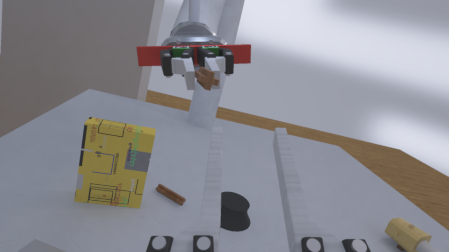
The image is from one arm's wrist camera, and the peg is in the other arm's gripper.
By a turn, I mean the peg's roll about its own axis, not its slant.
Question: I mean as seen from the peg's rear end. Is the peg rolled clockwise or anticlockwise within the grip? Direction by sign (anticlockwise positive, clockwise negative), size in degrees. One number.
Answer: 15.7
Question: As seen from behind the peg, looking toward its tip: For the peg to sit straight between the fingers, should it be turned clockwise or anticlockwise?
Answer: clockwise
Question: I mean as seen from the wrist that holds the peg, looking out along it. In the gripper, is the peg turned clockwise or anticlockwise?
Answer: anticlockwise
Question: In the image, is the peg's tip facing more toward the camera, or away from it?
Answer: toward
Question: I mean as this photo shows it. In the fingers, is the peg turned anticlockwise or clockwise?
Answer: clockwise
